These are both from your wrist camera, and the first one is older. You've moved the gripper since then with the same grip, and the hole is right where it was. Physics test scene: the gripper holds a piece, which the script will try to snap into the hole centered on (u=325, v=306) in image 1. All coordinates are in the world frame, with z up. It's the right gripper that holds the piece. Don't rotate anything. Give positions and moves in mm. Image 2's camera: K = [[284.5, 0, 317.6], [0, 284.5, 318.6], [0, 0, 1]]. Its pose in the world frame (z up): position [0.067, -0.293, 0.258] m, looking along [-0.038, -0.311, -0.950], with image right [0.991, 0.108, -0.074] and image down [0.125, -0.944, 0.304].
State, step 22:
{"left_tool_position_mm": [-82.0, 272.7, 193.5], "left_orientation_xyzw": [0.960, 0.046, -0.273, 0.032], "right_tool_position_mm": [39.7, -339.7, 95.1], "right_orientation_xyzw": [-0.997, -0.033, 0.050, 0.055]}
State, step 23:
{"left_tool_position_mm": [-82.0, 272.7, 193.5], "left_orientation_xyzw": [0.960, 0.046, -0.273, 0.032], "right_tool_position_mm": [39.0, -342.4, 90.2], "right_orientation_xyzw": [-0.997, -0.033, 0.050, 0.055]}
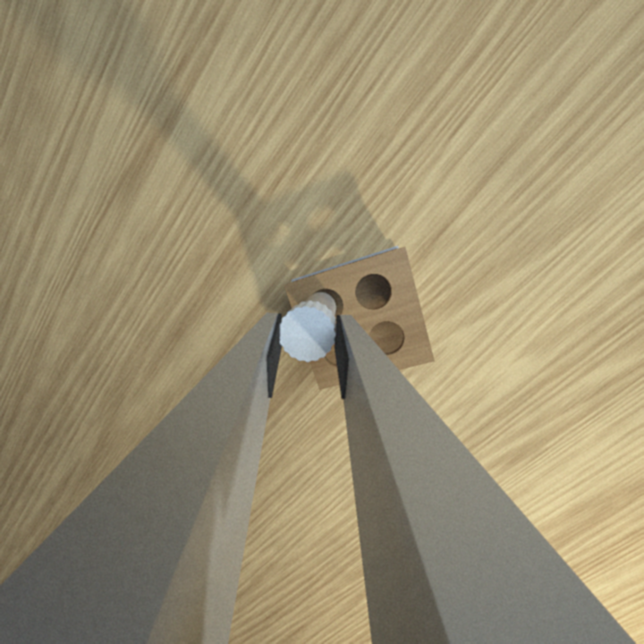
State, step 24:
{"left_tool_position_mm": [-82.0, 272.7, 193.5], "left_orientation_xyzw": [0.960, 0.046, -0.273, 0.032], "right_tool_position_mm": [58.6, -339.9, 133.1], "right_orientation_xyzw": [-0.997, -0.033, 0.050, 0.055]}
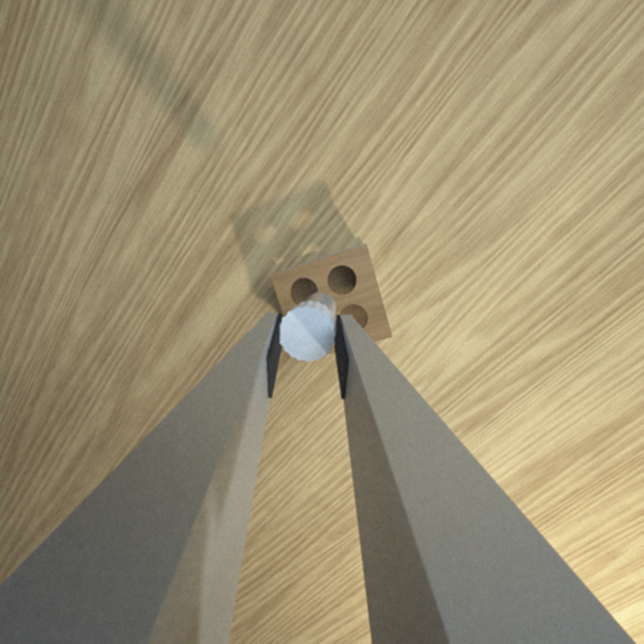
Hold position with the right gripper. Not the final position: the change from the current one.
[0.0, 0.0, 0.0]
